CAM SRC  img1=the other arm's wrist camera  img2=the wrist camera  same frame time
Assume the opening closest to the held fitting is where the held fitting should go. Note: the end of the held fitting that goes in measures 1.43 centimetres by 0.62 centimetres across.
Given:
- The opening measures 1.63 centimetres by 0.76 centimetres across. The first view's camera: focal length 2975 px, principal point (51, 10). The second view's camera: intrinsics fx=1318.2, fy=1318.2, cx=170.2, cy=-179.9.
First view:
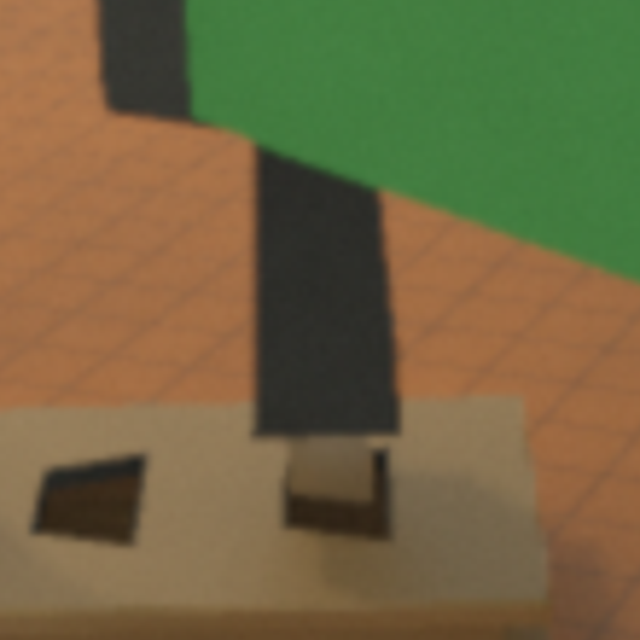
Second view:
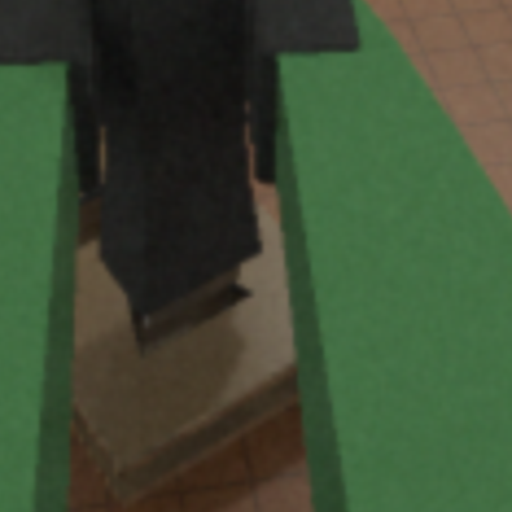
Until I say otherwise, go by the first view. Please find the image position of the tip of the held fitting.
(330, 466)

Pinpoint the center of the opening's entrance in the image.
(337, 493)

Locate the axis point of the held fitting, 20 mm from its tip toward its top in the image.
(319, 219)

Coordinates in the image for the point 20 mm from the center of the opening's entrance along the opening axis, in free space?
(325, 248)

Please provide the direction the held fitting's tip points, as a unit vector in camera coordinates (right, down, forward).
[0.07, 0.96, 0.27]

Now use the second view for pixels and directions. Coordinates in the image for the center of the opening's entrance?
(182, 302)

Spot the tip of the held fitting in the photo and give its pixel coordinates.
(181, 288)

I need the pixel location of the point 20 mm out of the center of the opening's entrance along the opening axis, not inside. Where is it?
(177, 193)

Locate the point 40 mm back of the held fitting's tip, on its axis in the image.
(172, 51)

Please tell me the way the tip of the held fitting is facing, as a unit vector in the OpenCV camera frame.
[0.03, 0.85, 0.53]

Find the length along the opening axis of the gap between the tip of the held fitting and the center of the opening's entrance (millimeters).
2.1 mm

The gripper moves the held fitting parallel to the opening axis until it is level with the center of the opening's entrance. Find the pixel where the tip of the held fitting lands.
(182, 299)

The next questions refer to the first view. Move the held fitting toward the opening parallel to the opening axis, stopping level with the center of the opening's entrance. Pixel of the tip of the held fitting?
(331, 492)
